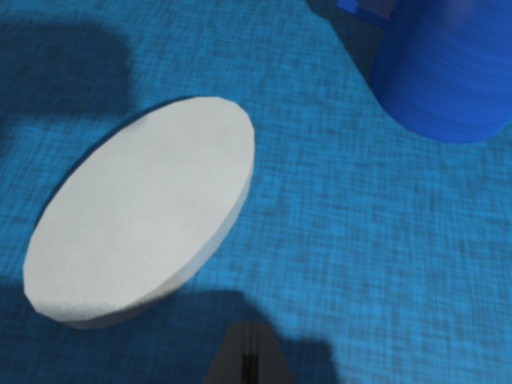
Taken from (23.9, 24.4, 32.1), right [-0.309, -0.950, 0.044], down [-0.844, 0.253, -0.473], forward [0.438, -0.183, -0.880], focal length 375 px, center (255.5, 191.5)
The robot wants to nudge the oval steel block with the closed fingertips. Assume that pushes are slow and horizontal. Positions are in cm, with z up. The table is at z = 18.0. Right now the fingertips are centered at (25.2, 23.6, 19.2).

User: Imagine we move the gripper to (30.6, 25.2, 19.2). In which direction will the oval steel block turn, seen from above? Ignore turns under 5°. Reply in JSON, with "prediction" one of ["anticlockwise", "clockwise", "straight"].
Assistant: {"prediction": "straight"}
